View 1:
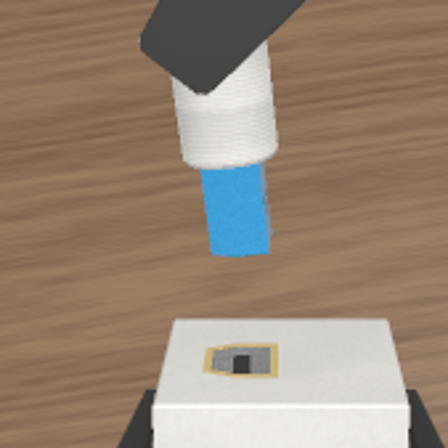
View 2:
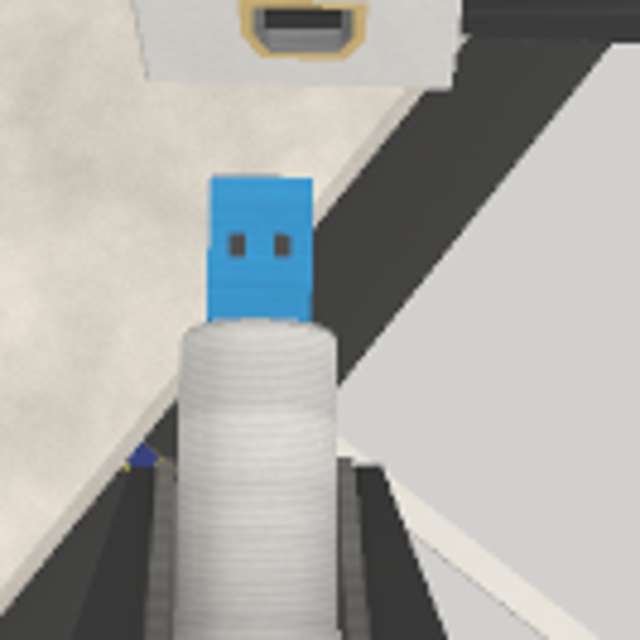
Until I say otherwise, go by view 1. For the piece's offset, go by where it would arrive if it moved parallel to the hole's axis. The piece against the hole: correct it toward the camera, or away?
toward the camera

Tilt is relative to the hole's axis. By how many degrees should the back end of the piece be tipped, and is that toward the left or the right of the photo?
6°, toward the right.

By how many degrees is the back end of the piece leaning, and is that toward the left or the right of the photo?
6°, toward the left.
